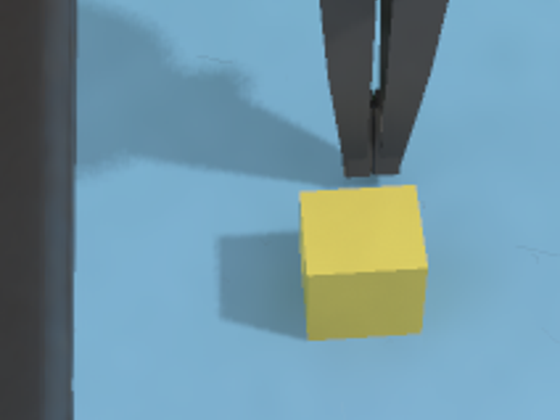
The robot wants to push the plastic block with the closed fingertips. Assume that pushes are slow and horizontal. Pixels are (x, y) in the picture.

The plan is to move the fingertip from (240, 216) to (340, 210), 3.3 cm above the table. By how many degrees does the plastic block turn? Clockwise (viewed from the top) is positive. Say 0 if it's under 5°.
29

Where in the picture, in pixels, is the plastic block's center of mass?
(361, 263)
